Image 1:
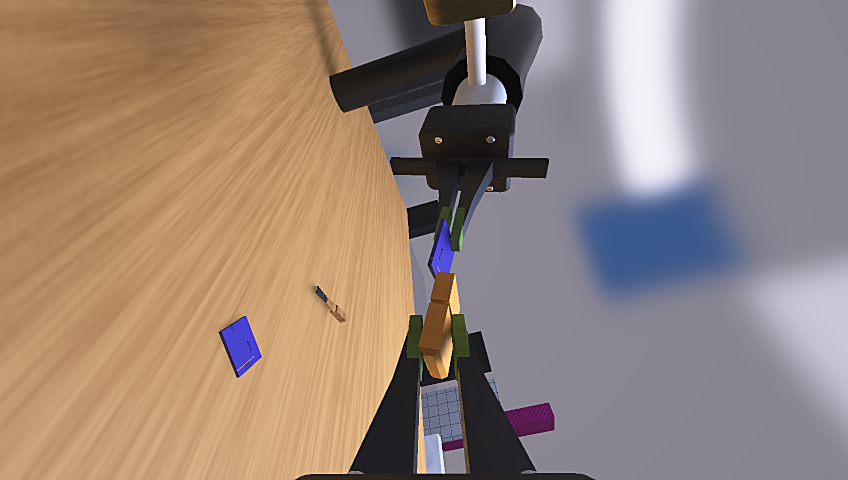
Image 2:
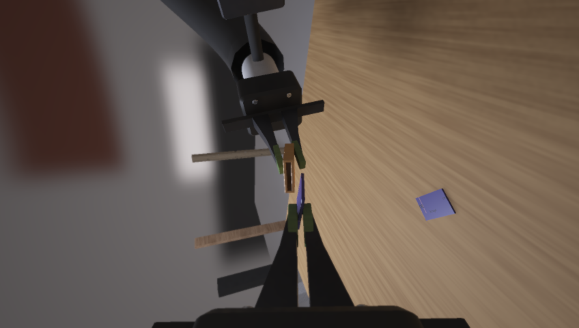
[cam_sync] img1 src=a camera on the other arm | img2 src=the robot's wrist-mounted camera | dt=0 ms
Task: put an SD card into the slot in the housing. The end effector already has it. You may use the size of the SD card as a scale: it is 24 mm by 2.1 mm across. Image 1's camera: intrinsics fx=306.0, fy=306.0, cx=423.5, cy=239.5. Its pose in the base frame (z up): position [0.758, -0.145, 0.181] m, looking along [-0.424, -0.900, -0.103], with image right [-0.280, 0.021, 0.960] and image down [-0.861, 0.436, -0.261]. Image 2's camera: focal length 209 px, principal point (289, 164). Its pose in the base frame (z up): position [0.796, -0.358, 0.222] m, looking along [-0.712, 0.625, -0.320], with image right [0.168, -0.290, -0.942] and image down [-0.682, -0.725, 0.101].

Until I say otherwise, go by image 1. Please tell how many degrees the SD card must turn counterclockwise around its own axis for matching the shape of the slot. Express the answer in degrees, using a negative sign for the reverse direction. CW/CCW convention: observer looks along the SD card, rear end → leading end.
9

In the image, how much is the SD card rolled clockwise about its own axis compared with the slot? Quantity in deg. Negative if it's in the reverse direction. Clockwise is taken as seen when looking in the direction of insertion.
9

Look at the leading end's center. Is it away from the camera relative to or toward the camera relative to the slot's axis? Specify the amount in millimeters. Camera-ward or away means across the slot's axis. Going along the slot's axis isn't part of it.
Away, 5.9 mm

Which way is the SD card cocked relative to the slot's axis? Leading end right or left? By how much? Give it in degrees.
Left, 1 degree

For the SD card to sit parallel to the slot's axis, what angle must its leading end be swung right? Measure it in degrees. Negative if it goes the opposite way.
1

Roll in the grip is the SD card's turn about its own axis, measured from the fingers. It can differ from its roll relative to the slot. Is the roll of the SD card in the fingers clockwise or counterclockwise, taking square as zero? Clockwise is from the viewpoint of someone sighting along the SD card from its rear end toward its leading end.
Clockwise
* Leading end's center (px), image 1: (436, 280)
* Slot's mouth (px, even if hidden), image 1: (449, 290)
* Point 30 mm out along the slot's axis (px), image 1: (459, 241)
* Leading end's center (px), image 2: (300, 186)
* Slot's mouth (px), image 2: (289, 177)
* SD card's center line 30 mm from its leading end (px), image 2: (300, 213)
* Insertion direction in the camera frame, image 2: [0.03, -0.45, 0.89]
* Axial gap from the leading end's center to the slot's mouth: 7.3 mm
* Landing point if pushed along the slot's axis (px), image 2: (300, 181)
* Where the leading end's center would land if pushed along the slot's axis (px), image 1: (433, 292)

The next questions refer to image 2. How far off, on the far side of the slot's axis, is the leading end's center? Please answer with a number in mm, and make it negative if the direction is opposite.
3.7

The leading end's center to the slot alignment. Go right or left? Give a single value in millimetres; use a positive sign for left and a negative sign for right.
8.6

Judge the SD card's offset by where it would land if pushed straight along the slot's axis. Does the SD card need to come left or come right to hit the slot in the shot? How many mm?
Left, 8.6 mm
